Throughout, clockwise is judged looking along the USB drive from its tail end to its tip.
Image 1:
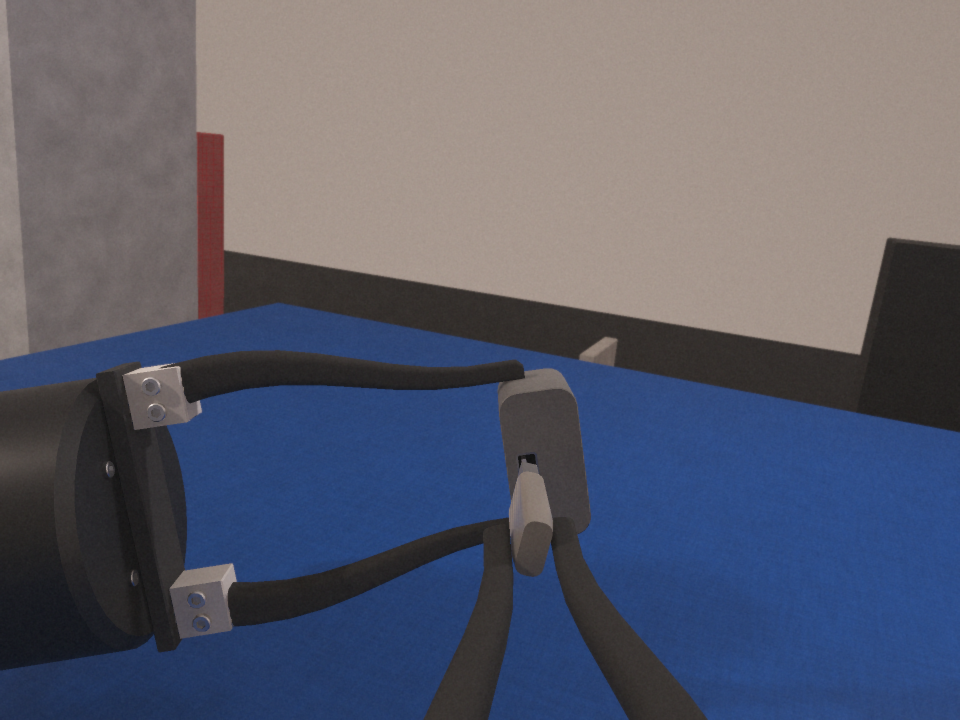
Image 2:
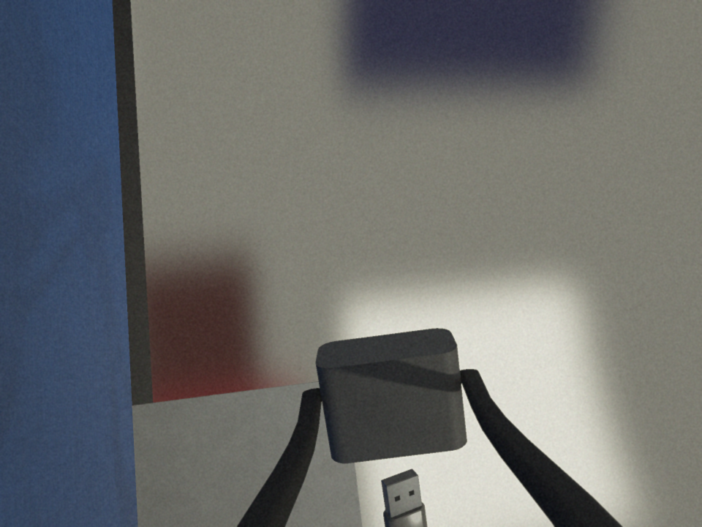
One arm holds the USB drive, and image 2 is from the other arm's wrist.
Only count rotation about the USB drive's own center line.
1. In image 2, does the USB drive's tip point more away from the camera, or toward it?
toward

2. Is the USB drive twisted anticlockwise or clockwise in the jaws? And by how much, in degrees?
clockwise, 22 deg

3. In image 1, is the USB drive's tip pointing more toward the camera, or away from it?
away
